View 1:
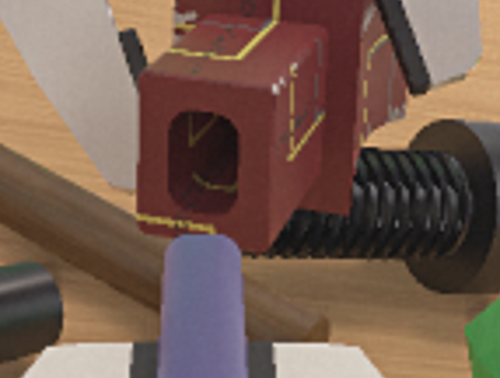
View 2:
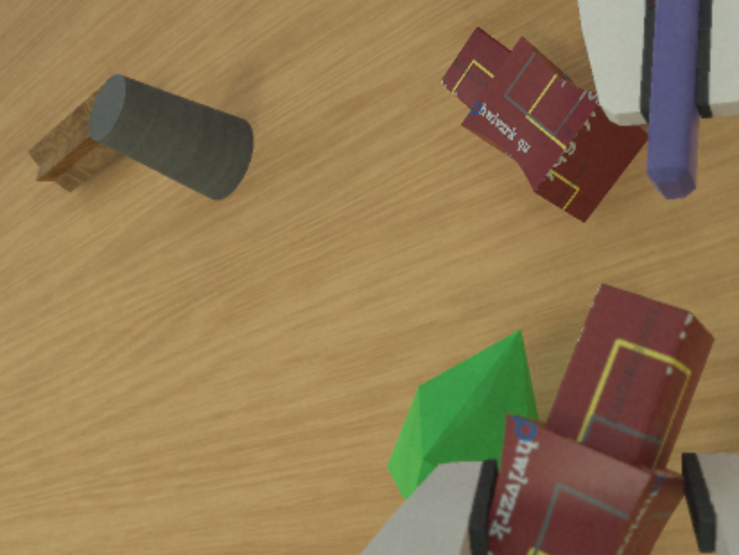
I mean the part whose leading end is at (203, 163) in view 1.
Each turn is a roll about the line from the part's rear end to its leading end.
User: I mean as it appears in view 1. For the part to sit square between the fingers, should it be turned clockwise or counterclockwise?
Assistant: Counterclockwise
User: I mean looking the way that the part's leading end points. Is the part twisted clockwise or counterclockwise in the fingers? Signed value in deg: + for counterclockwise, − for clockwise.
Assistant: +21
